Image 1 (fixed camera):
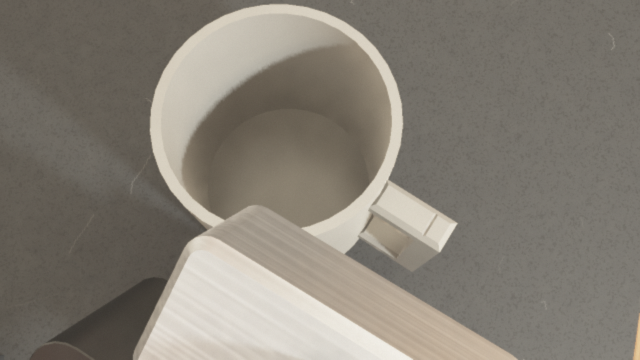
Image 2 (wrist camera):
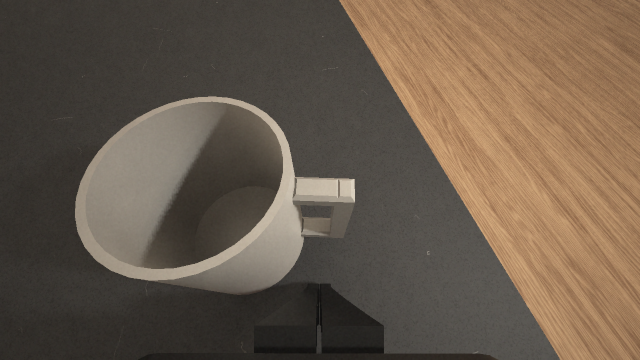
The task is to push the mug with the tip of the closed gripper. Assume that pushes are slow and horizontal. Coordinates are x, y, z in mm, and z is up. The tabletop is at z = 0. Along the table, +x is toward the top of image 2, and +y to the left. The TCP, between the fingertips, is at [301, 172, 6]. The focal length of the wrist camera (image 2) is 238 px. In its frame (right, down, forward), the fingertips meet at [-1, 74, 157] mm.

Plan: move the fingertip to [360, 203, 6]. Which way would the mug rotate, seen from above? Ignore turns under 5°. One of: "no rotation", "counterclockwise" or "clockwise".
counterclockwise

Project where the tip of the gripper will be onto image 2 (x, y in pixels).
[279, 207]
